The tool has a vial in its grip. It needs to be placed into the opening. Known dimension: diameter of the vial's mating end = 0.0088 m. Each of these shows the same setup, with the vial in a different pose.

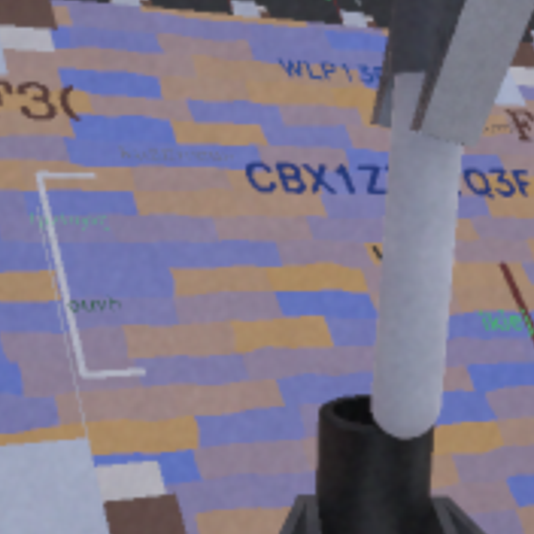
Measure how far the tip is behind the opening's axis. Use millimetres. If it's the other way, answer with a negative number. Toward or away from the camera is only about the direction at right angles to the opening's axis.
-10.7

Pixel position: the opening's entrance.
(376, 411)

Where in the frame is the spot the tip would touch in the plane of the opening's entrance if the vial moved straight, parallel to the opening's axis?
(403, 438)

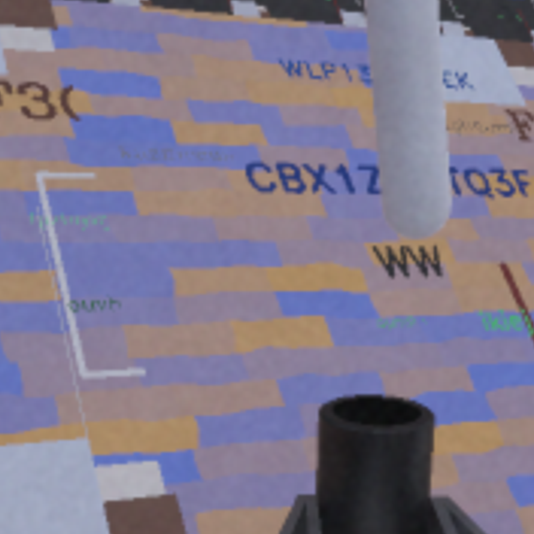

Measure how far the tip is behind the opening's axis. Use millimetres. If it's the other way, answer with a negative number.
-2.0

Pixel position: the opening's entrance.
(376, 411)

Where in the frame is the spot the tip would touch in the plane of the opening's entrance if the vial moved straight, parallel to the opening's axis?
(408, 417)

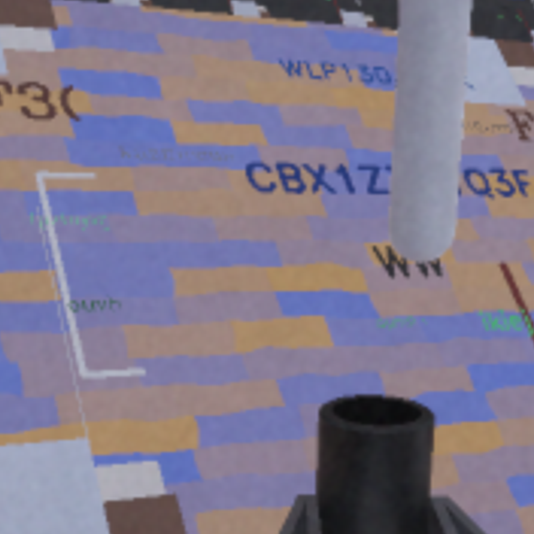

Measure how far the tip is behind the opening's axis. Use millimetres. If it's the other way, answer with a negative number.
2.1

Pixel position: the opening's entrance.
(376, 411)

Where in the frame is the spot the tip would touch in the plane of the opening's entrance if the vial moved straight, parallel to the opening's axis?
(410, 408)

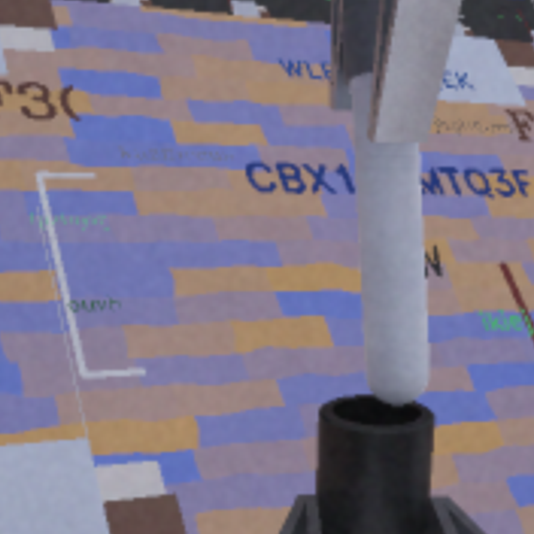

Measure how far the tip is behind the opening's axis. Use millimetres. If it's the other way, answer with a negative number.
0.9

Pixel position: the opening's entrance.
(376, 411)

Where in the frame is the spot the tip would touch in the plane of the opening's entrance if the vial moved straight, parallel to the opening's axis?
(398, 410)

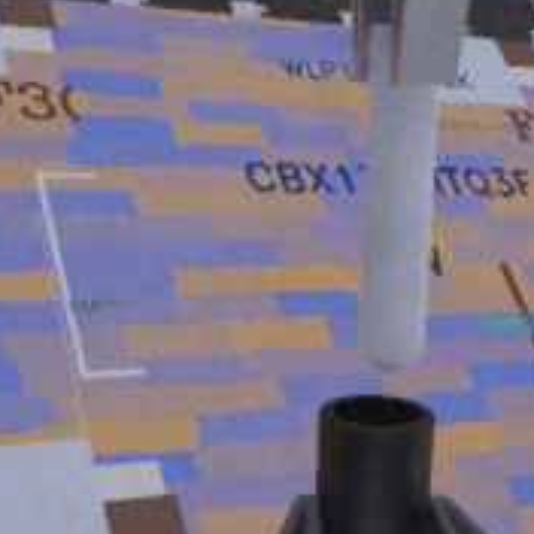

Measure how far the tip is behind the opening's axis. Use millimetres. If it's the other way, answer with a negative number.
0.7

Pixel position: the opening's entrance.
(376, 411)

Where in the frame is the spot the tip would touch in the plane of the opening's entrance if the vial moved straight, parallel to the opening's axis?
(387, 410)

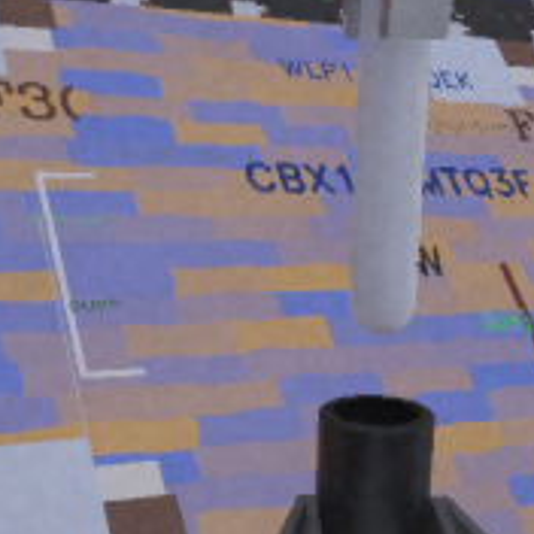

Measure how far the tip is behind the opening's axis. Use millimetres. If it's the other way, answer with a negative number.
0.0

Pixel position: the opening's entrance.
(376, 411)

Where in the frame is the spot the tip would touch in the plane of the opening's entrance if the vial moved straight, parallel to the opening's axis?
(376, 411)

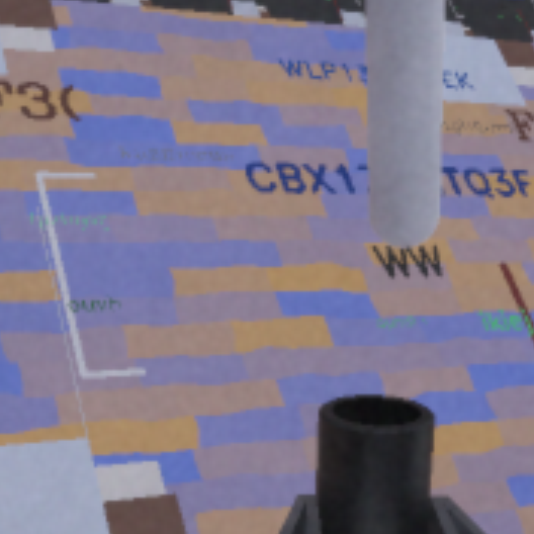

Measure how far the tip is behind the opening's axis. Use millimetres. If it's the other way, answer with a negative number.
-5.1

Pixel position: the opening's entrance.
(376, 411)

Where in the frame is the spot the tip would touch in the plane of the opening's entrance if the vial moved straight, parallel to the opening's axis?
(394, 424)

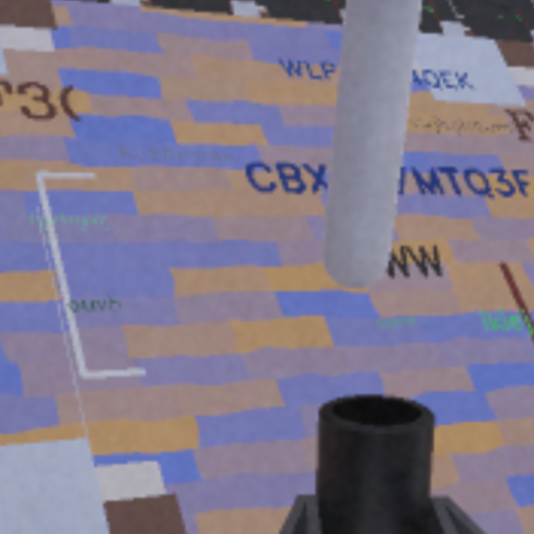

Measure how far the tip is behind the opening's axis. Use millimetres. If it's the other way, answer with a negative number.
-1.8

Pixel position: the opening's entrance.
(376, 411)

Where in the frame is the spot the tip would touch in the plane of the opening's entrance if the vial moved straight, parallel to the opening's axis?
(347, 413)
